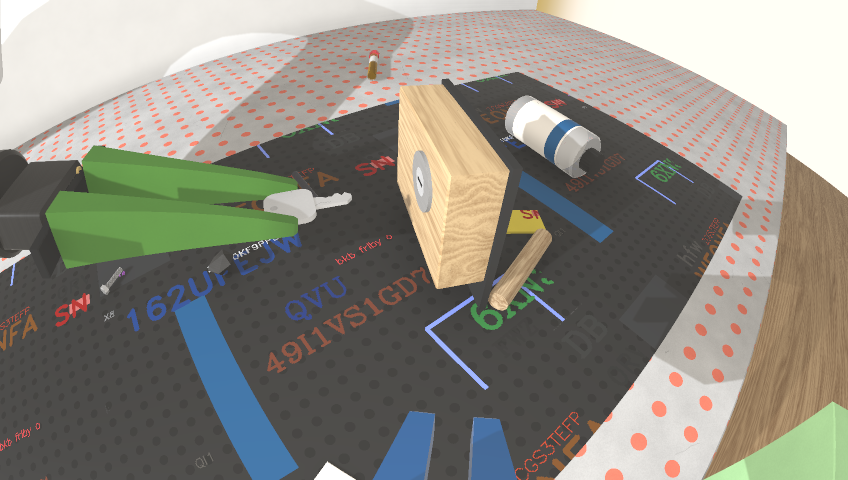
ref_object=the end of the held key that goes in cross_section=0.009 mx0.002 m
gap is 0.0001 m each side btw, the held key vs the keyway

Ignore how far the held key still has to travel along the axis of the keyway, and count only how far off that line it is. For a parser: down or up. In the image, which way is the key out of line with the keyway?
down
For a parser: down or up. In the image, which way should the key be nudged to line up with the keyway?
up
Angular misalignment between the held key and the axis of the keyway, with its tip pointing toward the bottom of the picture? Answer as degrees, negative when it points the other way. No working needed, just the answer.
-2
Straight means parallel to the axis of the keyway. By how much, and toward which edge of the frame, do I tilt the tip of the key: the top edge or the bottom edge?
2° toward the bottom edge
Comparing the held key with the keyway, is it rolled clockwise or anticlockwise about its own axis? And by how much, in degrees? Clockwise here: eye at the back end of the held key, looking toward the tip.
Unclear from this view: probably between 6° clockwise and 23° anticlockwise. A closer look or another angle would help.
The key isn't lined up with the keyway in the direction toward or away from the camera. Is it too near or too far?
Too far
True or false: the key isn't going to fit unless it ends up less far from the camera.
True
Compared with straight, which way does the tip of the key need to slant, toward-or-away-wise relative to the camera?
Toward the camera
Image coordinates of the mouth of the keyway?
(419, 181)
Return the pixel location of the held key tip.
(351, 196)
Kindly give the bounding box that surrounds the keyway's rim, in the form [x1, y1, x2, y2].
[417, 175, 422, 188]
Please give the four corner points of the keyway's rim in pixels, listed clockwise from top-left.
(417, 175), (422, 185), (422, 188), (417, 178)
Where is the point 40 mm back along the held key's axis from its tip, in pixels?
(276, 210)
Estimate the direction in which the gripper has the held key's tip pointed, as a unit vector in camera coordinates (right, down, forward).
[0.92, -0.19, 0.34]
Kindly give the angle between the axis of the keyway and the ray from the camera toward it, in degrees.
77°
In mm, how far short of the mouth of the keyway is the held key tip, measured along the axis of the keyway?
35 mm
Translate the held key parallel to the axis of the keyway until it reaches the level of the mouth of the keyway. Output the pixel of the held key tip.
(414, 189)
